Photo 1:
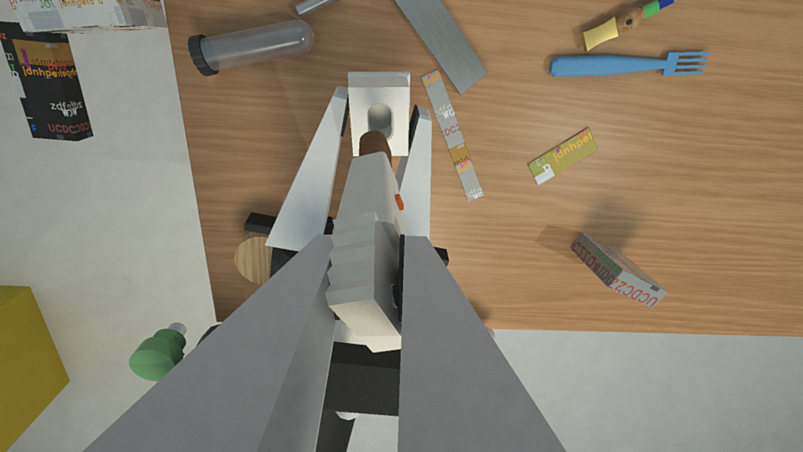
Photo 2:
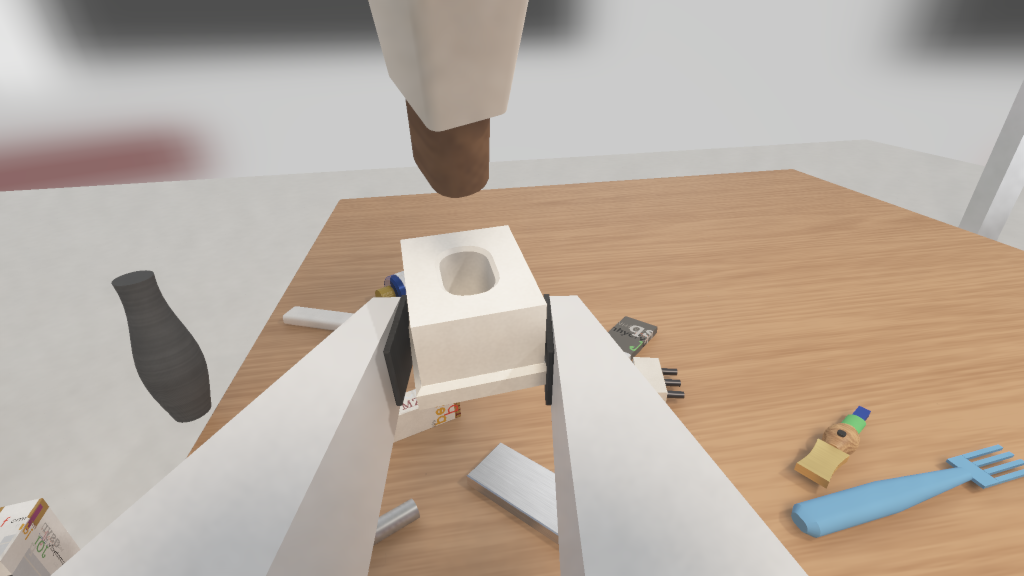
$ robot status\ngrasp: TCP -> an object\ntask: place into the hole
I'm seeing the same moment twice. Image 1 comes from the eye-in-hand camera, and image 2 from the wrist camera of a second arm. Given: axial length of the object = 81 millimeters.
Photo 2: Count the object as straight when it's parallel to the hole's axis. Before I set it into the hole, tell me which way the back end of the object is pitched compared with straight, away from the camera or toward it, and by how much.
Toward the camera by 16°
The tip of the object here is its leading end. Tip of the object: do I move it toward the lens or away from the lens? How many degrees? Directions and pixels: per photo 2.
Toward the lens, 16°
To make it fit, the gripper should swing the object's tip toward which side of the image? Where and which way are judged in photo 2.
Right
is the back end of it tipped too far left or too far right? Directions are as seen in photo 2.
right
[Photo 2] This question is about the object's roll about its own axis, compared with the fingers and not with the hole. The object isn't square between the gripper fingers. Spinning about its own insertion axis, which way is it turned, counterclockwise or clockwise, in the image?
counterclockwise
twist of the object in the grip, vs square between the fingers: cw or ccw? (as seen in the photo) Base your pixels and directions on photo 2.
ccw
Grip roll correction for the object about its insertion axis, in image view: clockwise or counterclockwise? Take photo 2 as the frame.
clockwise
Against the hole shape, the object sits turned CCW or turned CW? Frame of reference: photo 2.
CCW
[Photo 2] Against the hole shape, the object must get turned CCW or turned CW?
CW
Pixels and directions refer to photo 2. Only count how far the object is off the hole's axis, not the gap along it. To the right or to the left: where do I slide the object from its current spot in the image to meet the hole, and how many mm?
To the right, 1.3 mm
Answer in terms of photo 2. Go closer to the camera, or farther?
Farther.
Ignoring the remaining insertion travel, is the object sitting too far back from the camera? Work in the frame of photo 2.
No.
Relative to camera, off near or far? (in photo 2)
Near
